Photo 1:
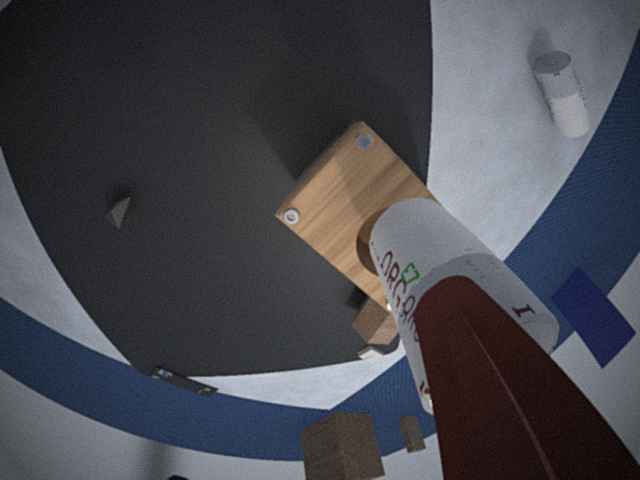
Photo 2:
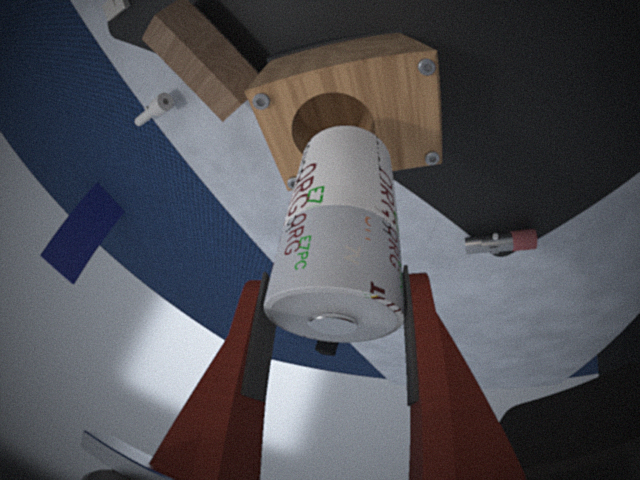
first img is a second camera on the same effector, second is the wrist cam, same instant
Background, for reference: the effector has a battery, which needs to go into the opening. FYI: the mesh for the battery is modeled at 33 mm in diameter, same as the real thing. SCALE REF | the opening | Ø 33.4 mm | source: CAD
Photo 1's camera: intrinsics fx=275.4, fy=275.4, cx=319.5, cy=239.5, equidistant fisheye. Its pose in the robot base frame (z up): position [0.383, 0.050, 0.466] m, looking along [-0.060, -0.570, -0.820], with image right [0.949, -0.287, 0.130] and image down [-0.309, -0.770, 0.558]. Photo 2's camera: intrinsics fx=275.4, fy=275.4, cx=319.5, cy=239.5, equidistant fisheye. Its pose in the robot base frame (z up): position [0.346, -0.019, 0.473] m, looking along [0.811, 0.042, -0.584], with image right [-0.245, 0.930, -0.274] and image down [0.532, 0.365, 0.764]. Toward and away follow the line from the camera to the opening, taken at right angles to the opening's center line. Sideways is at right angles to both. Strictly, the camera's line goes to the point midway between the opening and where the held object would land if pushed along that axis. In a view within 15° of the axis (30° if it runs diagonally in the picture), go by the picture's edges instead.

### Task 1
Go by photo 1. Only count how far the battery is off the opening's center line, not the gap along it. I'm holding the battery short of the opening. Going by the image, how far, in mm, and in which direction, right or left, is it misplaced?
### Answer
7.0 mm, right
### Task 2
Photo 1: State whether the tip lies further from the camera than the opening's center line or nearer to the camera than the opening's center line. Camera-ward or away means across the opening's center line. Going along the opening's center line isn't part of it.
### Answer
Nearer
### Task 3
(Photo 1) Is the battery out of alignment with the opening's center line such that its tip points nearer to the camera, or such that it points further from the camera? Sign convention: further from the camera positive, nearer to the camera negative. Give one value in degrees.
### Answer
-6
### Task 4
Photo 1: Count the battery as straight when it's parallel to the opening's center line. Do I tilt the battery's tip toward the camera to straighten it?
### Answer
No.
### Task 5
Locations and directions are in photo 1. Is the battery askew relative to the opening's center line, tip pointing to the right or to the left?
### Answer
Left
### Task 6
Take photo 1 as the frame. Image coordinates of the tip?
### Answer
(412, 240)
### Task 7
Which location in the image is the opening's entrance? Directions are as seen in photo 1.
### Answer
(395, 244)
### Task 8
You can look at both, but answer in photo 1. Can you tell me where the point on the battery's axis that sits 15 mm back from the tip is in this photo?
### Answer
(427, 261)
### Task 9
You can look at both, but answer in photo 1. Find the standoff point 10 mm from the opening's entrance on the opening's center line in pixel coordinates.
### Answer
(399, 255)
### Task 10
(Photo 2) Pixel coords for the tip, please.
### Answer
(346, 164)
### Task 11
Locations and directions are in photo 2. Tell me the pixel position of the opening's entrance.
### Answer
(333, 131)
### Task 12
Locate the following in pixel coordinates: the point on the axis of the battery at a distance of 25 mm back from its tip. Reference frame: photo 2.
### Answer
(343, 211)
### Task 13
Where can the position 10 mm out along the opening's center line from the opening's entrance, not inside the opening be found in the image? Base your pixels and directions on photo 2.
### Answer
(334, 143)
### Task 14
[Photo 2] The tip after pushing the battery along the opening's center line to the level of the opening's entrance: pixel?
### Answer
(344, 147)
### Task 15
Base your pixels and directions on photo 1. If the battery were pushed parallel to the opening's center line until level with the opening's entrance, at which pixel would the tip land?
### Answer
(405, 227)
